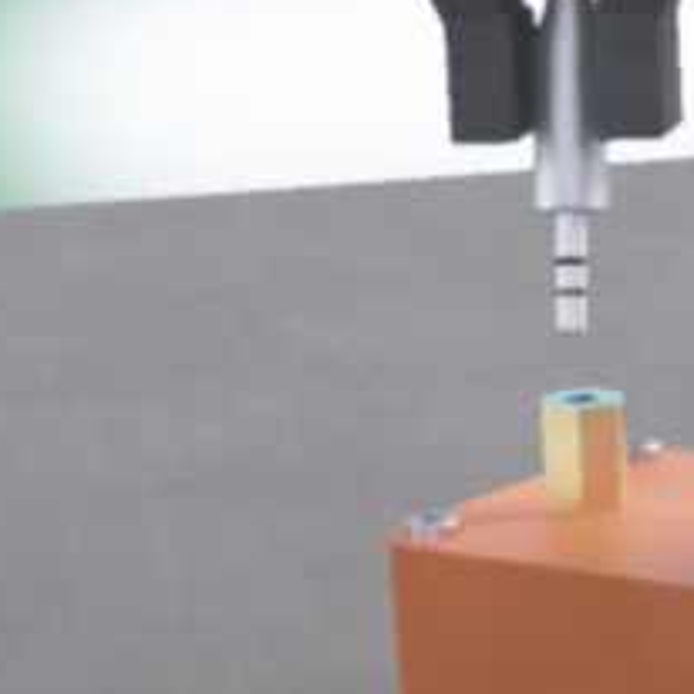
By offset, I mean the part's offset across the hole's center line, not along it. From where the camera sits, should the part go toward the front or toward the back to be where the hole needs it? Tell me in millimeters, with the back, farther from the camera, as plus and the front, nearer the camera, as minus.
+4 mm
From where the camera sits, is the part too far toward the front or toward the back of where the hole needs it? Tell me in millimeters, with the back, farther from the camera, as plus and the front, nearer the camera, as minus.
-4 mm
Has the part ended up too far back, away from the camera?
No
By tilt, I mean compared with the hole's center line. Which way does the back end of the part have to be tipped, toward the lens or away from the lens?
Toward the lens
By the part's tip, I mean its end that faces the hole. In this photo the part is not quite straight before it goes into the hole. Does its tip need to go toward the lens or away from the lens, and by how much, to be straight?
Away from the lens, 13°
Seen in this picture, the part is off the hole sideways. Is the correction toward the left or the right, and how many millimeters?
Toward the right, 1 mm
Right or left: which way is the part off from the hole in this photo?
It's off to the left.
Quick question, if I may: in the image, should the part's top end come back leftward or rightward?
It should come back 3° leftward.
